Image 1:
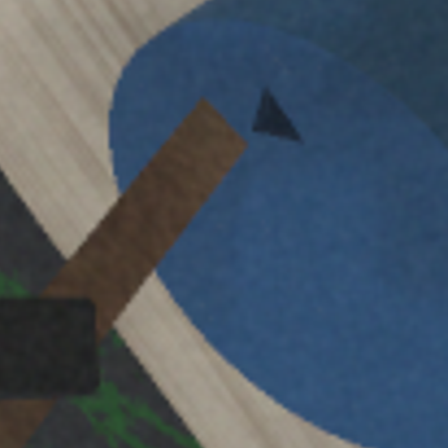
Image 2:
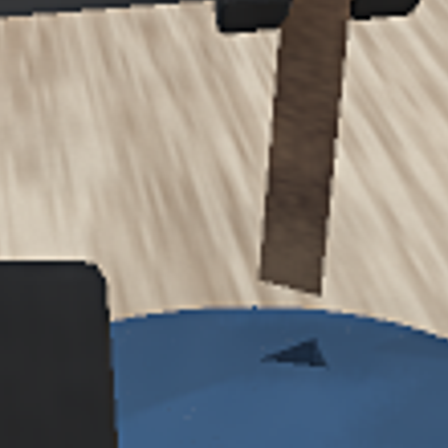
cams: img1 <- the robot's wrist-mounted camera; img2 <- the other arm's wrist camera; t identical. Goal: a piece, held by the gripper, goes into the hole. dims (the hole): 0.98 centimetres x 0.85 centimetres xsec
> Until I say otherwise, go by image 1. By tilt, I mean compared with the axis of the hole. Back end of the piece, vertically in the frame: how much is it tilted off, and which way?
10°, down
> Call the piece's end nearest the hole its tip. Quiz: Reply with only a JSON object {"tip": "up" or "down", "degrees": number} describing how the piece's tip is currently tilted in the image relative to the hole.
{"tip": "up", "degrees": 10}
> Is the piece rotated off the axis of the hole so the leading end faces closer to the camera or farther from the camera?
Farther
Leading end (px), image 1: (215, 127)
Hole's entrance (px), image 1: (273, 119)
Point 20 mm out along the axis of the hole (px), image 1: (179, 197)
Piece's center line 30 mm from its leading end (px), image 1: (91, 282)
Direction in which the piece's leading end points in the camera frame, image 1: [0.48, -0.72, 0.51]
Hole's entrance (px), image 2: (300, 355)
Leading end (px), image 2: (296, 279)
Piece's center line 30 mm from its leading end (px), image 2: (315, 77)
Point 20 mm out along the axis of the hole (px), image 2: (295, 216)
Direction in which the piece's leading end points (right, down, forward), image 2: [-0.06, 0.82, 0.57]
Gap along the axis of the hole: 9.3 mm
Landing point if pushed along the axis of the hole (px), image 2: (298, 342)
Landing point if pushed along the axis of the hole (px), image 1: (258, 93)
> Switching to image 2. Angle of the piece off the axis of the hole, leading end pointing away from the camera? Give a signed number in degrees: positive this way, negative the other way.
9
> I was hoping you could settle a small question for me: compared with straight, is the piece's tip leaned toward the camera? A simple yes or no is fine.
No
